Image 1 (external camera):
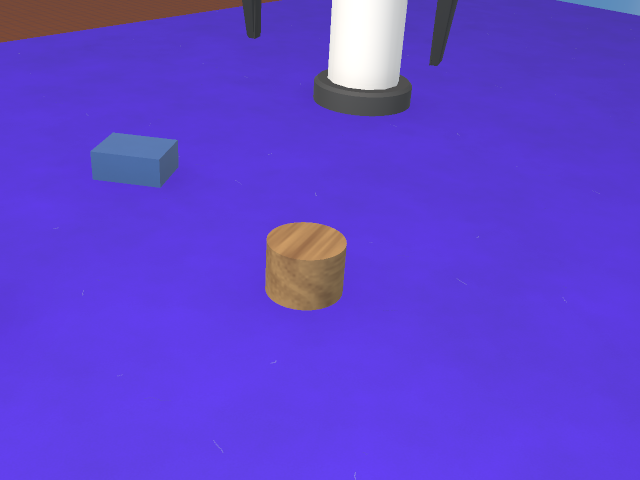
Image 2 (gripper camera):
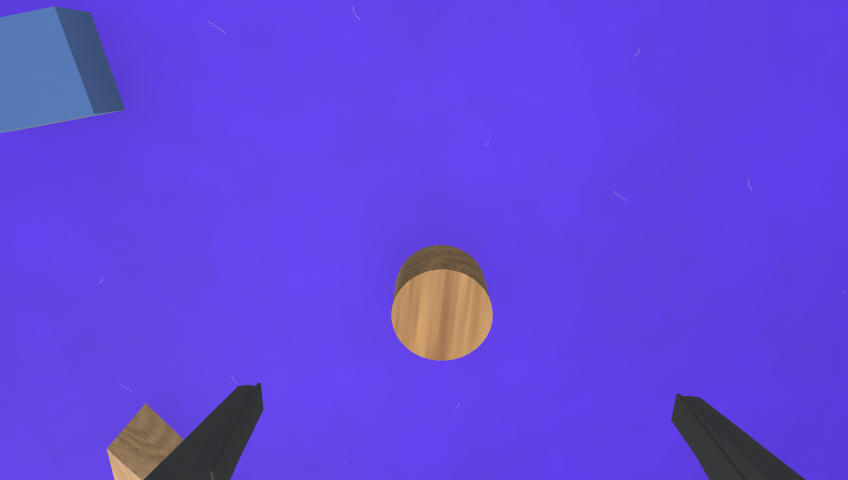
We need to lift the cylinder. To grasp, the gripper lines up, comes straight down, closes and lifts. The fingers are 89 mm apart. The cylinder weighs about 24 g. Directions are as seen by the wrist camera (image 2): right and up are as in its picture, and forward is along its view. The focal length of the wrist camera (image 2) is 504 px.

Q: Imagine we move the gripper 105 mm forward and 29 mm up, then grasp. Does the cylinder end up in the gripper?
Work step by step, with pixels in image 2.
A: Open fingertips: [341, 251] and [550, 256]
Their height above the table: 13 mm
Way in: clear.
The fingers overlap it by 16 mm from their tips.
They meet a corner or a slope.
That's too steep for friction to hold.
Answer: No
